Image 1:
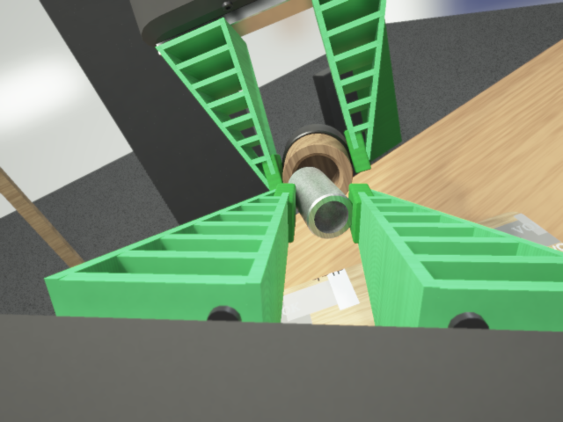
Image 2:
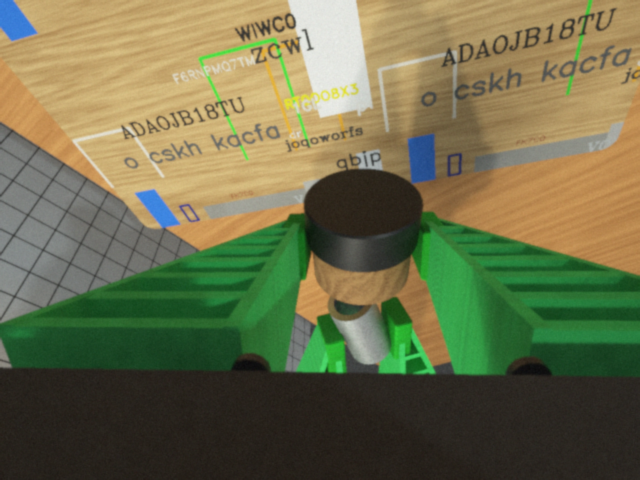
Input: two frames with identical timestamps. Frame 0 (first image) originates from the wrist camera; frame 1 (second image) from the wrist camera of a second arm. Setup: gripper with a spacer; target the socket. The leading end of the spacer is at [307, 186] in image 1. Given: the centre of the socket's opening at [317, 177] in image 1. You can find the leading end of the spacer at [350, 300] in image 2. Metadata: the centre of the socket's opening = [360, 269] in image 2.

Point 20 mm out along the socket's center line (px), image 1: [318, 196]
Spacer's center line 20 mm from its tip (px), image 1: [321, 204]
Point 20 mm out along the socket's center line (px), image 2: [360, 305]
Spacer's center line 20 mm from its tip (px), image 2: [363, 330]
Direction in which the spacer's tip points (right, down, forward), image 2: [-0.33, -0.69, -0.64]
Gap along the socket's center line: 14 mm
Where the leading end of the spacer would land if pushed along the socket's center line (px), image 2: [349, 275]
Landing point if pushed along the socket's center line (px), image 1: [307, 174]
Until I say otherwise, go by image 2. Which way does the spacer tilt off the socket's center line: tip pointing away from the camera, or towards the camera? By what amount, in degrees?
2 degrees towards
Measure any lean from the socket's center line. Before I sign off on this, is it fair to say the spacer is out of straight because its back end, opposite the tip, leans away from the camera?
Yes
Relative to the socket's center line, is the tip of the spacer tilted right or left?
Left
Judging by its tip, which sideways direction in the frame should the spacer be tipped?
Right
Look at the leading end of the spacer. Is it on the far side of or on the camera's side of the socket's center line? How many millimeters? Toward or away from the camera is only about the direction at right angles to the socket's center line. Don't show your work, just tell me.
3 mm to the camera's side
